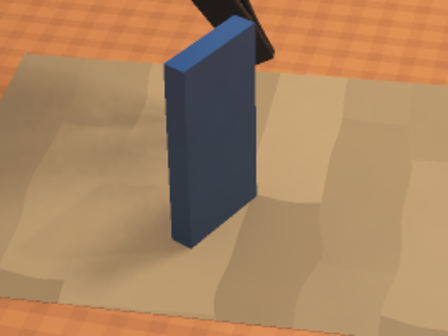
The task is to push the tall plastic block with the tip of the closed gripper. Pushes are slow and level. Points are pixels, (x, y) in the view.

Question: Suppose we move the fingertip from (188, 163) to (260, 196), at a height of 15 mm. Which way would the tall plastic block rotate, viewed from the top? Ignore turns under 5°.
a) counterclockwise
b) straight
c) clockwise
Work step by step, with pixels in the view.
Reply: In the view, it goes mostly right.
The center of mass is at (212, 133). Projected to the push's height, it's at (214, 197).
The push's line passes above the center of mass.
Pushing right, above the center of mass, turns it clockwise.
Answer: c
